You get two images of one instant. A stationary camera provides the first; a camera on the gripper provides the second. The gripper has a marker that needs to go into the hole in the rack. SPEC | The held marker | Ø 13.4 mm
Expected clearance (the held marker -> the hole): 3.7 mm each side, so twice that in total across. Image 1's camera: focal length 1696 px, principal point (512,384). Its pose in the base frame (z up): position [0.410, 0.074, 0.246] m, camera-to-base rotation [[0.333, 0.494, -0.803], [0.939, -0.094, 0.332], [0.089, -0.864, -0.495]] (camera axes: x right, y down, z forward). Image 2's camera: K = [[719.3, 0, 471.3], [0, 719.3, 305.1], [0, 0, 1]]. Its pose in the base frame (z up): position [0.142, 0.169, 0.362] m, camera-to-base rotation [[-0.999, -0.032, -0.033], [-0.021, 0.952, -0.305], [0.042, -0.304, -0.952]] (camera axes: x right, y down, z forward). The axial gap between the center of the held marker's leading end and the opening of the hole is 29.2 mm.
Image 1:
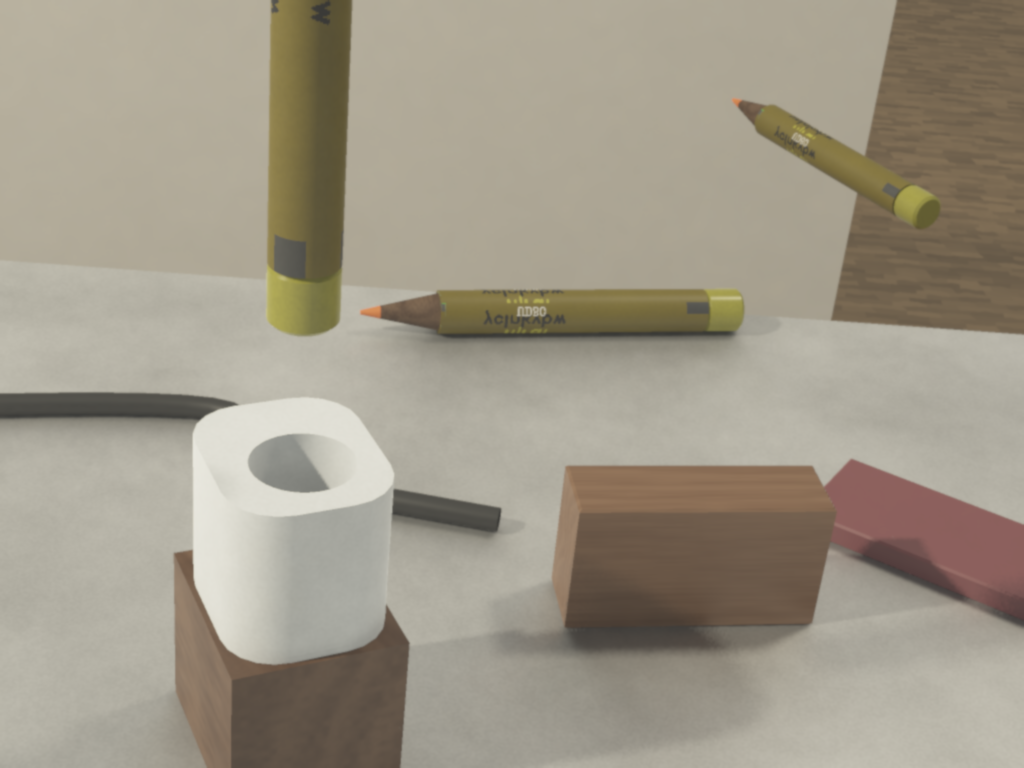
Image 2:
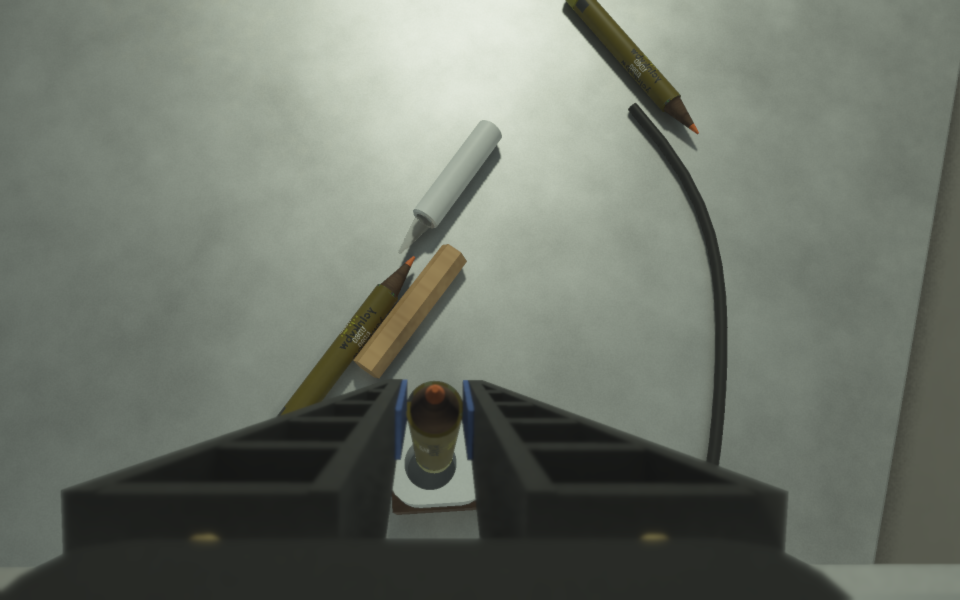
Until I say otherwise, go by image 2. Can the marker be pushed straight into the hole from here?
Yes. It's lined up and straight, so slide it straight in.
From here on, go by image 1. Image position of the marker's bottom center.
(303,321)
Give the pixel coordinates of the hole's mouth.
(303,462)
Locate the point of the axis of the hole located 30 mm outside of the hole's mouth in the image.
(307,322)
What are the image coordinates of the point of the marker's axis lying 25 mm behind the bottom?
(306,194)
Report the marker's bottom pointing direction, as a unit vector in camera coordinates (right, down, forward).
[-0.08, 0.87, 0.49]
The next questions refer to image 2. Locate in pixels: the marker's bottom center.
(434,454)
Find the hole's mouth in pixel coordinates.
(430,463)
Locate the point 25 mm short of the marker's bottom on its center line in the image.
(434,446)
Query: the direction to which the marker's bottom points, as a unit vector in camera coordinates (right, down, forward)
[-0.05, 0.31, 0.95]
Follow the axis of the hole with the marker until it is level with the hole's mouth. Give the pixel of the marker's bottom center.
(434,462)
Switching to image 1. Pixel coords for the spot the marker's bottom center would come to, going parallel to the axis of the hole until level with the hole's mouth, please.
(299,457)
